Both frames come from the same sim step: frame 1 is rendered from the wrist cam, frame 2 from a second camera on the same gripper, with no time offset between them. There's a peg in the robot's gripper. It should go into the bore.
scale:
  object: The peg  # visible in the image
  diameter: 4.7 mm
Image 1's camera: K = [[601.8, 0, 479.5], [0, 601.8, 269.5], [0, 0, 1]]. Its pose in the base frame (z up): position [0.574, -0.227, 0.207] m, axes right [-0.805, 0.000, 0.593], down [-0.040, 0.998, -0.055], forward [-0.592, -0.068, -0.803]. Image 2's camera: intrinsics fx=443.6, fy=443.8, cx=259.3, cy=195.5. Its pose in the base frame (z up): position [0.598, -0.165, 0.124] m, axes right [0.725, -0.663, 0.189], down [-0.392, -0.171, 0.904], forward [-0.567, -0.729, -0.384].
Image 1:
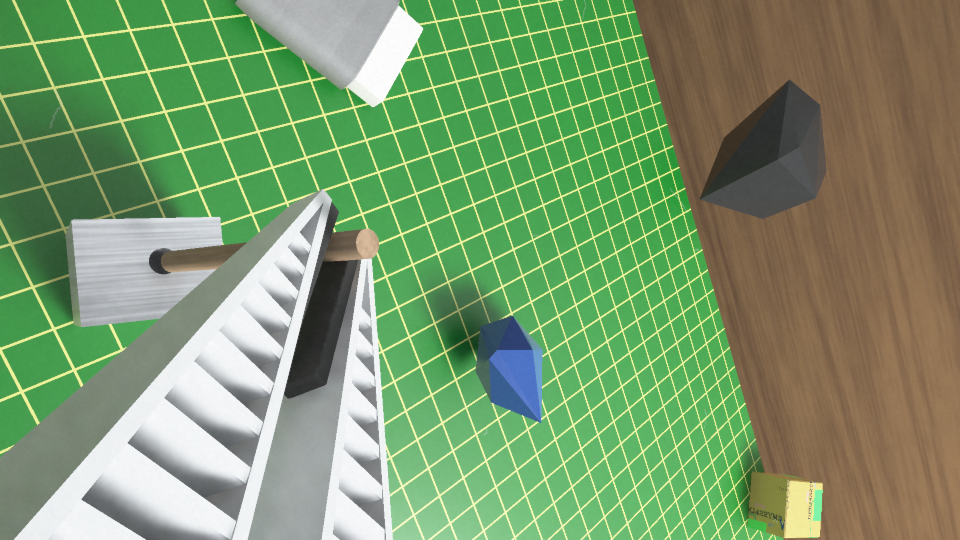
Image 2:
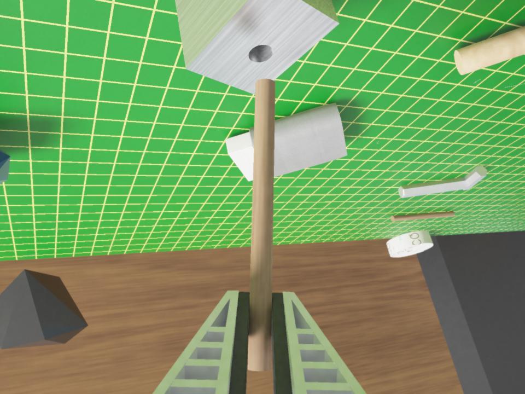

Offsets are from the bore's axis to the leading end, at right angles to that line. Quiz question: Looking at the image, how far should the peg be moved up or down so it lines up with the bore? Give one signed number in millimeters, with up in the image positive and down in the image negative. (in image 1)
+1 mm
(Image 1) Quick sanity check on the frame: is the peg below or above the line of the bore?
Below
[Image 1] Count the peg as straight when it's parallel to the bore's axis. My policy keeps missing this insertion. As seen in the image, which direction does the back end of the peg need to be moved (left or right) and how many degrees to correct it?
Left, 16 degrees
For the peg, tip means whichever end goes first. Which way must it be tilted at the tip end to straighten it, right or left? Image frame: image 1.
right
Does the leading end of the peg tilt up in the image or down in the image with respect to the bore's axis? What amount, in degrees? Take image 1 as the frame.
0°
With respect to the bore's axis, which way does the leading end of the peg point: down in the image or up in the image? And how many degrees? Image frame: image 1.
0°
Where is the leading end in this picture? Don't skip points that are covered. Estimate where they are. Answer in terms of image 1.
(171, 261)
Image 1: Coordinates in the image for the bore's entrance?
(163, 261)
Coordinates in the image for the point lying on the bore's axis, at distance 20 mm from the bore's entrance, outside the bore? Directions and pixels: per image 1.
(180, 254)
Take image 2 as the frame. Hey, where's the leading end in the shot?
(265, 83)
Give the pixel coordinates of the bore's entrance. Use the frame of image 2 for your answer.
(260, 53)
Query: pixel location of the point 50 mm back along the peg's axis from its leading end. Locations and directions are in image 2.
(260, 300)
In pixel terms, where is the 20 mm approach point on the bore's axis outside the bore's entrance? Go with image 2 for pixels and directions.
(277, 122)
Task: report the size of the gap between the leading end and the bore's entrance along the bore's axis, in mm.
9 mm
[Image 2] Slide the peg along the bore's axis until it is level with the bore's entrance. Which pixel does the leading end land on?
(258, 53)
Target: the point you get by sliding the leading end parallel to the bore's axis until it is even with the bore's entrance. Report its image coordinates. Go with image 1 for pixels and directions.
(164, 264)
